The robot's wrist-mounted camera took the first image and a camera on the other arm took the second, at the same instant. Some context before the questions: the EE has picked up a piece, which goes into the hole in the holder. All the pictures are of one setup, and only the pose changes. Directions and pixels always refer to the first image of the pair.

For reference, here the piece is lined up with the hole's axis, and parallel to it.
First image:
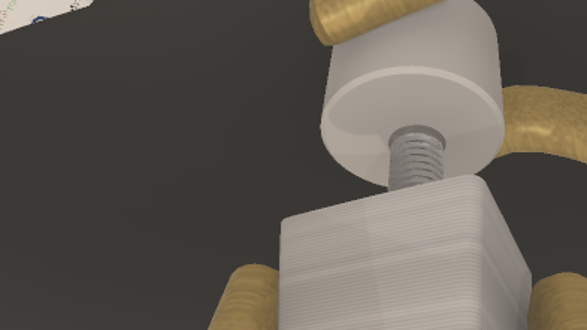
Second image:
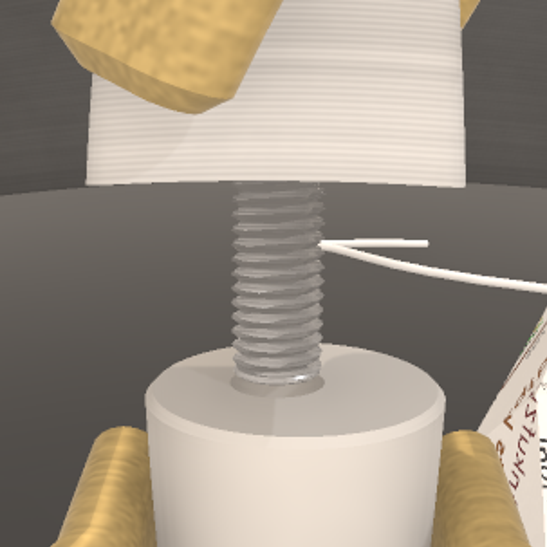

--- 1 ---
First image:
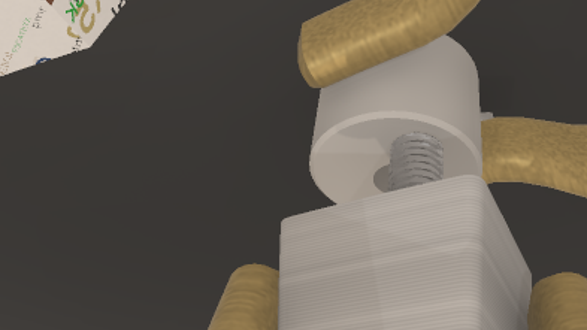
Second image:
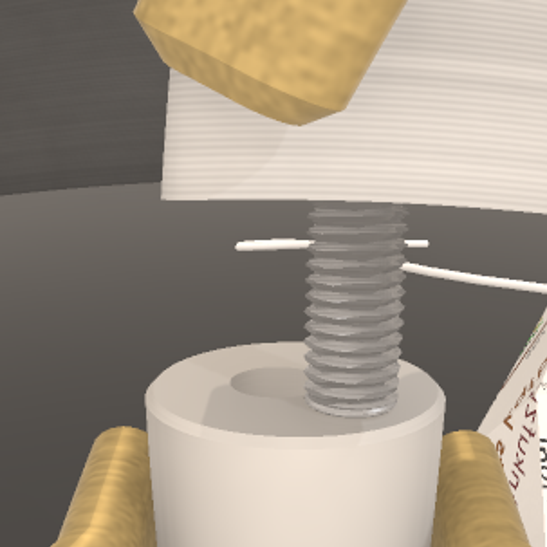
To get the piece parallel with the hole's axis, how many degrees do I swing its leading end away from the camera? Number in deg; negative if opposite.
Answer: 0
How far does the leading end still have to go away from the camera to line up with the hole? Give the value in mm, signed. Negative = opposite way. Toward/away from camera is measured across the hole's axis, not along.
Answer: 7.9
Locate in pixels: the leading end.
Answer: (416, 148)
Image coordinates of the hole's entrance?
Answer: (400, 180)
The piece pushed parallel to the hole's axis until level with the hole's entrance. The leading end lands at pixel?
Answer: (416, 148)
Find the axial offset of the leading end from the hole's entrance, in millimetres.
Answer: 0.1 mm

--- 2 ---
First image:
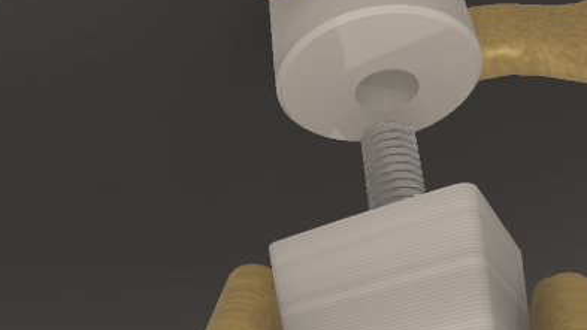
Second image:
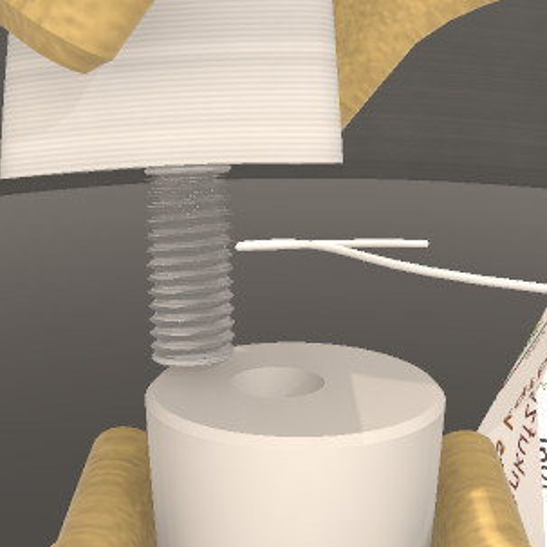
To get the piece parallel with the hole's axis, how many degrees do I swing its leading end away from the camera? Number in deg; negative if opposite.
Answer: 2
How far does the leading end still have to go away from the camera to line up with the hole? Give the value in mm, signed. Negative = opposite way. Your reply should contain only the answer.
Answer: -8.7
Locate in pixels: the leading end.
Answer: (387, 135)
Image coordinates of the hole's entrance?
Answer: (387, 90)
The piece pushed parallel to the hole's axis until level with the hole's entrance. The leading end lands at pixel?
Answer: (386, 129)
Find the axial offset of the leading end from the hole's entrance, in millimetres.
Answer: 1.1 mm

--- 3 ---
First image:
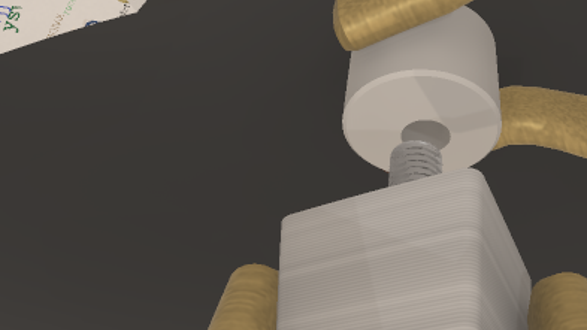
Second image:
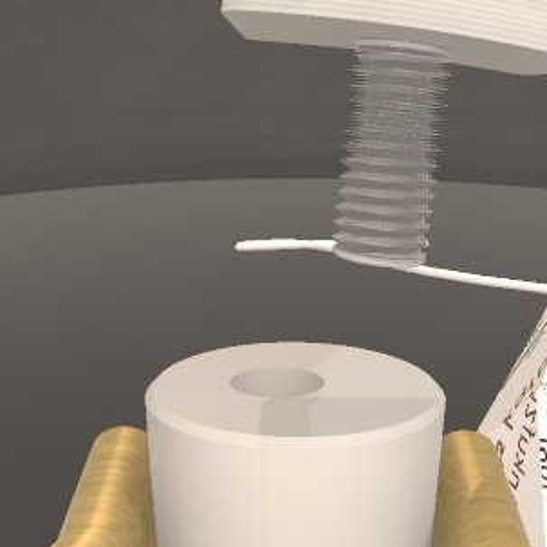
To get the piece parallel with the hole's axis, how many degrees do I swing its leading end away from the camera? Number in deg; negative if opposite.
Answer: -5
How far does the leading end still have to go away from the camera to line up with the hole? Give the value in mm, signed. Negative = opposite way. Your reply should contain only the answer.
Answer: 8.4
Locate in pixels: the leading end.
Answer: (416, 157)
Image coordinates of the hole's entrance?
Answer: (425, 136)
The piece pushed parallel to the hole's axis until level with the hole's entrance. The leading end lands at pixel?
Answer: (418, 102)
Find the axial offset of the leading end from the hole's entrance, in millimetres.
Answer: 11.8 mm

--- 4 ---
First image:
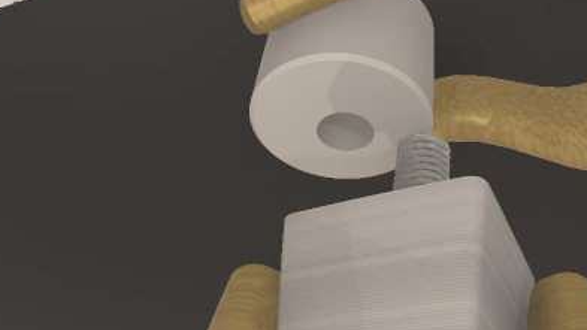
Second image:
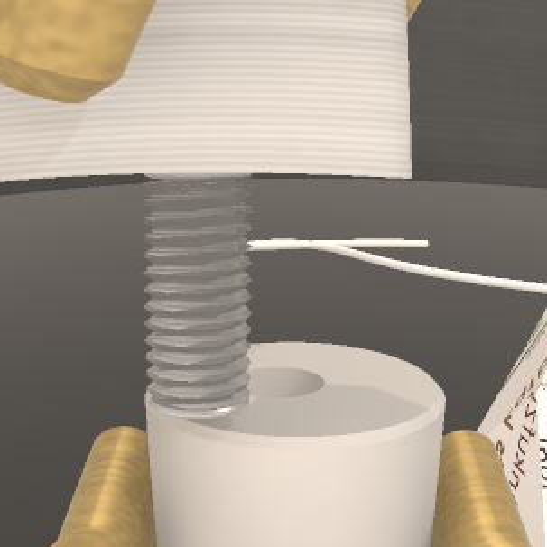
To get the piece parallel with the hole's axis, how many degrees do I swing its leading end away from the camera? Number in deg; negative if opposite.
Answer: 0
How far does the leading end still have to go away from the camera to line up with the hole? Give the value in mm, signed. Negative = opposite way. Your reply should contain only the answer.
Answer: -0.8
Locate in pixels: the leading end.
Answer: (423, 149)
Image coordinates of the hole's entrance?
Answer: (345, 132)
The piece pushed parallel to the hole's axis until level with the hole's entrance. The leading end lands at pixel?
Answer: (424, 140)
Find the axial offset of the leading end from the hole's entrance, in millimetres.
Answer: 1.7 mm

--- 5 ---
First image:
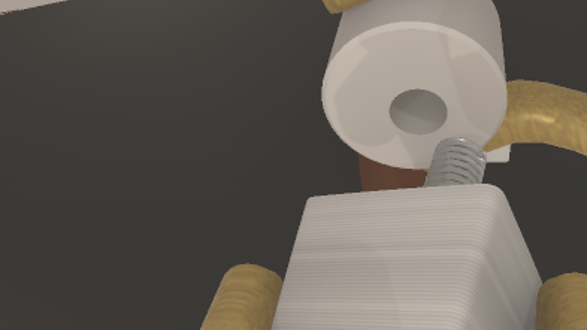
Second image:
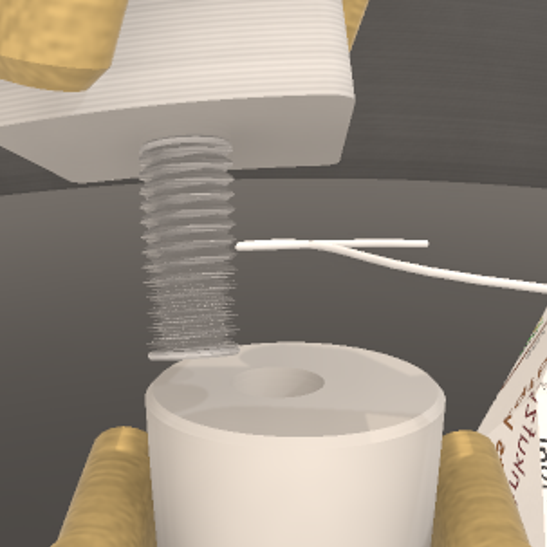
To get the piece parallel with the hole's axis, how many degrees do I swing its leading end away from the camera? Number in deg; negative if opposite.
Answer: 8
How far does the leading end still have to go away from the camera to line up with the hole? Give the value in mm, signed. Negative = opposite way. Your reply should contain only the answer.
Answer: -4.7
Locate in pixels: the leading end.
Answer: (461, 154)
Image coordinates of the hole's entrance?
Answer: (418, 112)
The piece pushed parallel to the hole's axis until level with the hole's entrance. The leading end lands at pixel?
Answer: (461, 138)
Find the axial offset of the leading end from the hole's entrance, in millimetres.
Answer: 3.6 mm
